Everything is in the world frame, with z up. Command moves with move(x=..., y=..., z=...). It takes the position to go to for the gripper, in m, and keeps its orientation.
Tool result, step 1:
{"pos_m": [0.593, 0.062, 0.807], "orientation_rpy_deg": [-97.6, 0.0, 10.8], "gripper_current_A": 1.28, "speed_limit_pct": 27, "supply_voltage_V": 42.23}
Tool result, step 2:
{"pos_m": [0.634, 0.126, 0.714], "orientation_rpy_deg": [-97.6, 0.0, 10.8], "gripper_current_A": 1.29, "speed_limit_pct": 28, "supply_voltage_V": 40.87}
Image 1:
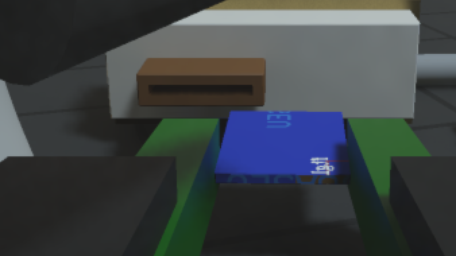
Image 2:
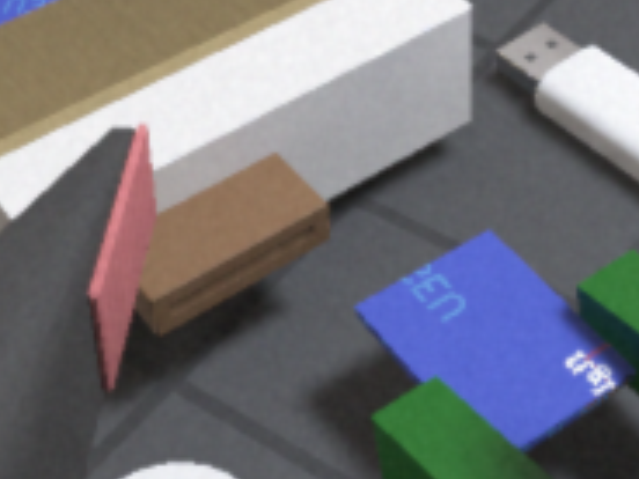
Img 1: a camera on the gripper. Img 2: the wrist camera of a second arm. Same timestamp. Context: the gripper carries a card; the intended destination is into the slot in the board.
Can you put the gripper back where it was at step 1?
move(x=0.593, y=0.062, z=0.807)
